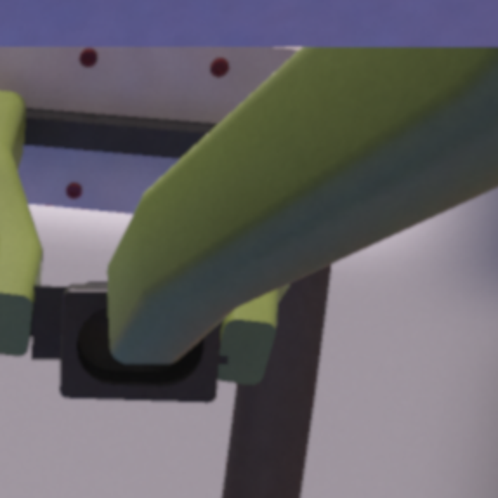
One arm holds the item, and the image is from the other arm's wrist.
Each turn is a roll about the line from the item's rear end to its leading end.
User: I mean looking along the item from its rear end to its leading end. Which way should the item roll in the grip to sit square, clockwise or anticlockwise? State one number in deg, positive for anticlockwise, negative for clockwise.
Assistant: 5
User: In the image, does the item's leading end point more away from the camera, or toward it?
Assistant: Toward
